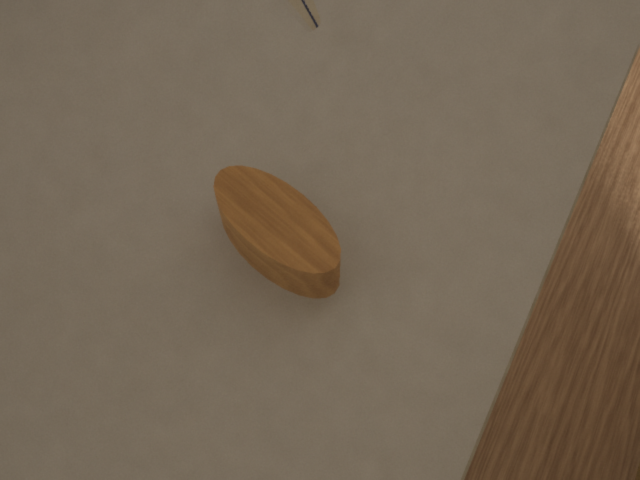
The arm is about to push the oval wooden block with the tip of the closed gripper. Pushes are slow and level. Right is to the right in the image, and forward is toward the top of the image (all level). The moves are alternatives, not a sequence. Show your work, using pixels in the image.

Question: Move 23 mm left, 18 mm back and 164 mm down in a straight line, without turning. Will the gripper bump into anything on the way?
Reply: Path of the gripper's tip: (315, 27) to (285, 231)
Height above the table: 162 mm to -2 mm
After 128 mm, a finger hits the oval wooden block at (288, 195).
Answer: Yes.

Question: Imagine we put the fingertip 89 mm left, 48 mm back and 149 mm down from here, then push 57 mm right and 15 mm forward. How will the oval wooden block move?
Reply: Center of mass: (276, 231)
Path: (184, 257) to (270, 237)
Looking along the push, its line passes 1 mm right of the center of mass.
That leaves almost no lever to turn it.
Answer: It slides along with almost no turn.

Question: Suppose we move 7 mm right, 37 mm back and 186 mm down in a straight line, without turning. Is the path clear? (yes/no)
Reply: Path of the gripper's tip: (315, 27) to (327, 268)
Height above the table: 162 mm to -24 mm
After 128 mm, a finger hits the oval wooden block at (320, 211).
Answer: no
